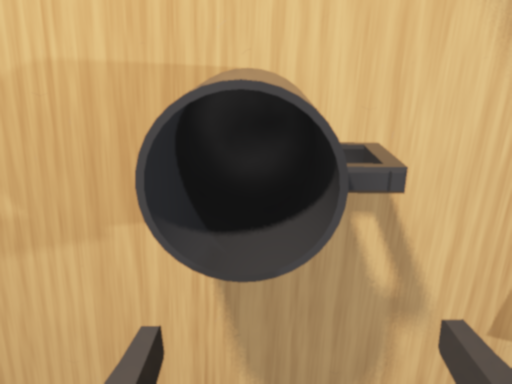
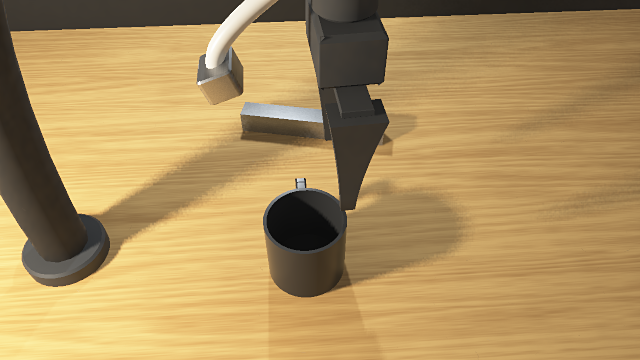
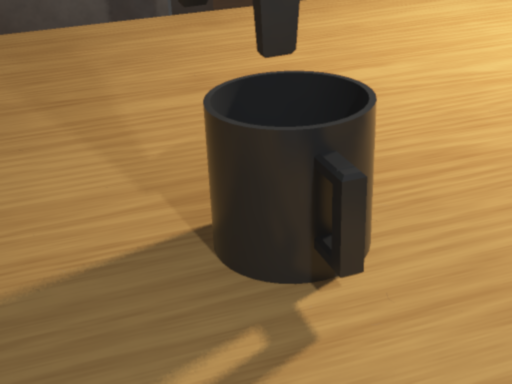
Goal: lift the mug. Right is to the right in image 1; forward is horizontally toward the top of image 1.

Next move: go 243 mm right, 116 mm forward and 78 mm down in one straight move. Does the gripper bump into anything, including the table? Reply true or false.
false
